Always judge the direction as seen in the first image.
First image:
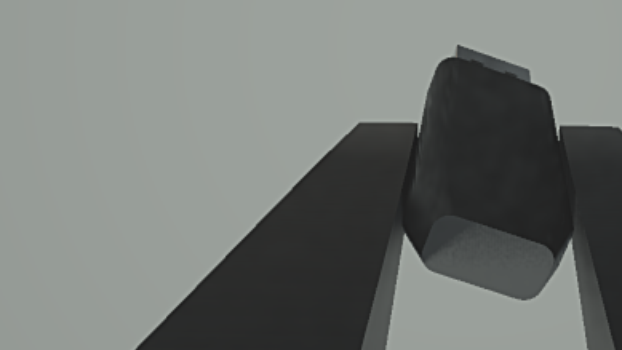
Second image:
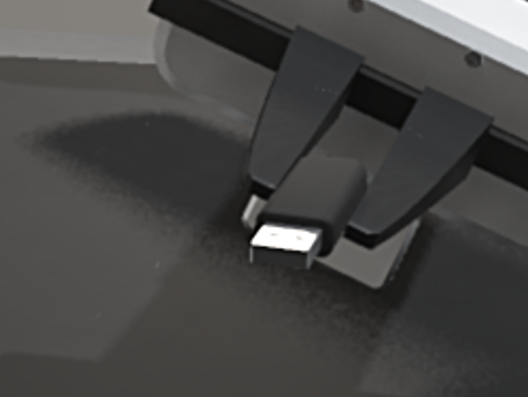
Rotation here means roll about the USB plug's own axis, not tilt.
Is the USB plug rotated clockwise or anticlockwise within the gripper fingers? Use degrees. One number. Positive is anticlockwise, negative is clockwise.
-19
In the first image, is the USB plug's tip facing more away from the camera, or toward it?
away
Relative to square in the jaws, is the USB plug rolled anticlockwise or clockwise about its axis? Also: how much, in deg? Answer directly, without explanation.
clockwise, 19°
